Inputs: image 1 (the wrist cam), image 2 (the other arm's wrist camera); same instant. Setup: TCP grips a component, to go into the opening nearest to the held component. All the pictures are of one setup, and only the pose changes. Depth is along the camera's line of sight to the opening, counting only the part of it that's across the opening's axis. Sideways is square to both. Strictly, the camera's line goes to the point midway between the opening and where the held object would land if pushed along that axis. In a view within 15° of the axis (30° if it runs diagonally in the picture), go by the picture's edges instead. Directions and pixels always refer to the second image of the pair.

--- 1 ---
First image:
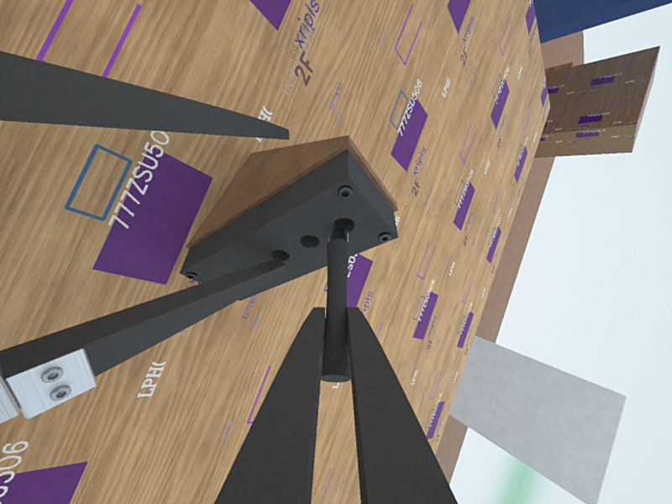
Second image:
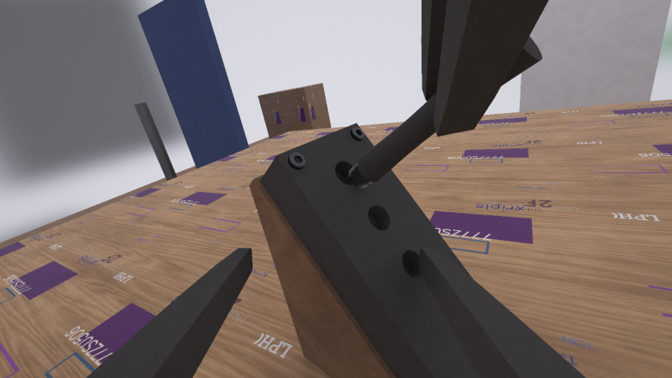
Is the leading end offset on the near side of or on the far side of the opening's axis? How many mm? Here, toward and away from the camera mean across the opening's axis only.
1 mm to the far side
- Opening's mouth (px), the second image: (347, 172)

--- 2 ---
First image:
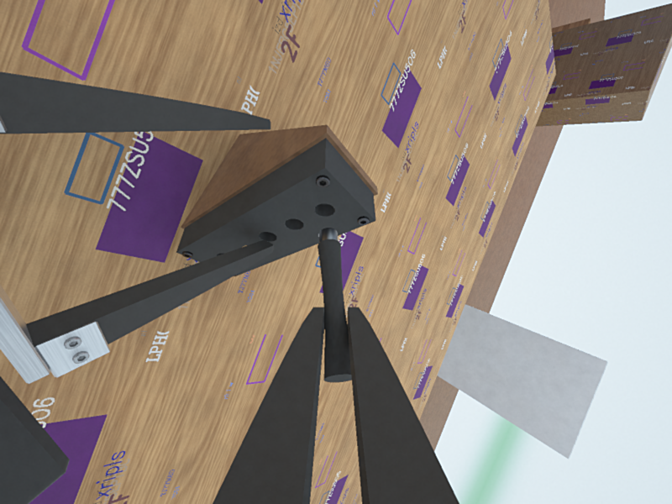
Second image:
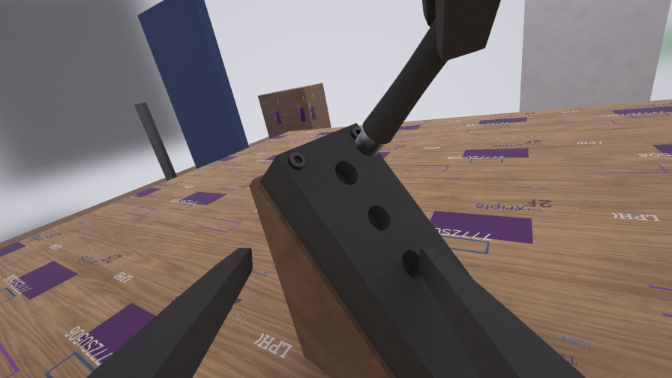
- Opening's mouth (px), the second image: (347, 172)

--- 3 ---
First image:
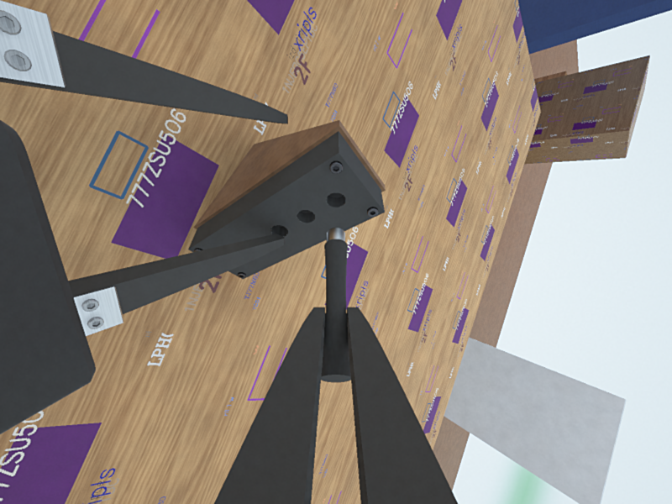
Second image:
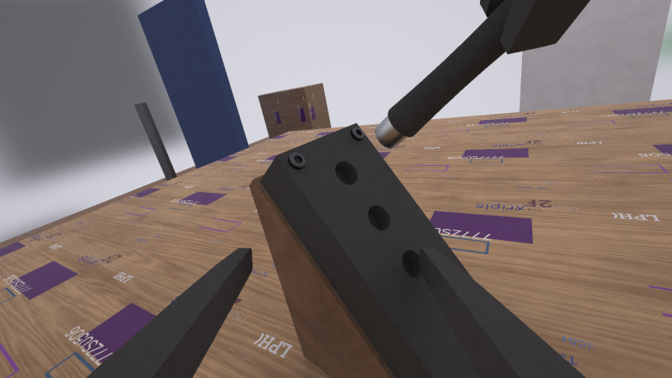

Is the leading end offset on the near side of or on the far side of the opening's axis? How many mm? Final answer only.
0 mm
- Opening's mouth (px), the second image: (347, 172)
